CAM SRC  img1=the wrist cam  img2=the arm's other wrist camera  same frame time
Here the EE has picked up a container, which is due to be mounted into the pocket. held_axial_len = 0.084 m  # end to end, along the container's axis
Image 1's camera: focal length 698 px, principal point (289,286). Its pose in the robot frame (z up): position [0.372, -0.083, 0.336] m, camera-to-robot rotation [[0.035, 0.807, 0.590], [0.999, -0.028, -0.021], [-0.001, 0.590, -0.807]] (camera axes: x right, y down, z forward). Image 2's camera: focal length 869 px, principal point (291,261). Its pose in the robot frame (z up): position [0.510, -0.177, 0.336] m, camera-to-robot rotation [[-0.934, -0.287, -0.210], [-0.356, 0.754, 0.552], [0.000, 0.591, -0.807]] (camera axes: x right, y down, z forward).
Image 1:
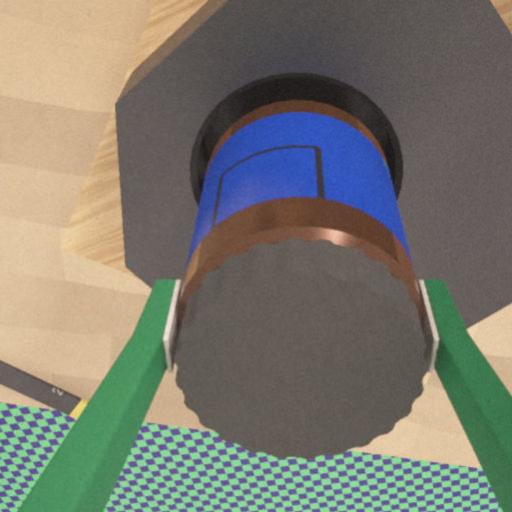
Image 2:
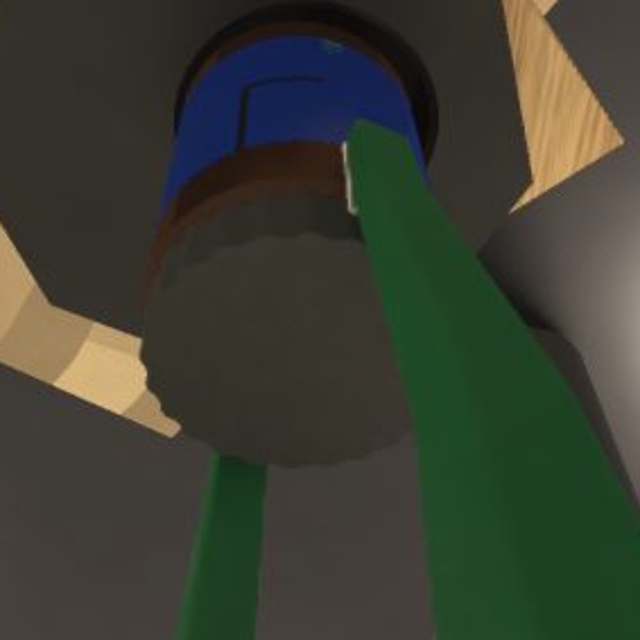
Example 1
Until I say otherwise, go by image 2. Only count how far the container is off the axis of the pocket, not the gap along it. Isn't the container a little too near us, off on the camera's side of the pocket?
Yes
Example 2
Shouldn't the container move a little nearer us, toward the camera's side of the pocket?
No
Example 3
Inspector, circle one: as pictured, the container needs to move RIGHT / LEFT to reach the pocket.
Right
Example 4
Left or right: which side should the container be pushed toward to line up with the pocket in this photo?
right
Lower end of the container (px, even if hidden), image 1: (297,185)
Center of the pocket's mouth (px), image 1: (296,177)
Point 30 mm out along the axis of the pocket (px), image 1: (297,229)
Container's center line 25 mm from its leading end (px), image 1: (298,227)
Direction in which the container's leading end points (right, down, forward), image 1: [0.00, -0.59, 0.81]
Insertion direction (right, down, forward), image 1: [0.00, -0.59, 0.81]
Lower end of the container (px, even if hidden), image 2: (296,128)
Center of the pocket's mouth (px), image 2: (306,130)
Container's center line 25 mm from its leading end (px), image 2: (297,180)
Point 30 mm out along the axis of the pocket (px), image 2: (308,194)
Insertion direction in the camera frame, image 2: [0.00, -0.59, 0.81]
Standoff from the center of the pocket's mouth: 0 mm
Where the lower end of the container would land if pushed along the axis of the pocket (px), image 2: (296,128)
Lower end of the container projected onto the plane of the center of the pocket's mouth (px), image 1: (297,184)
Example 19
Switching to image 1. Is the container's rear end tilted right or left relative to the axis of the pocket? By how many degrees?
0°
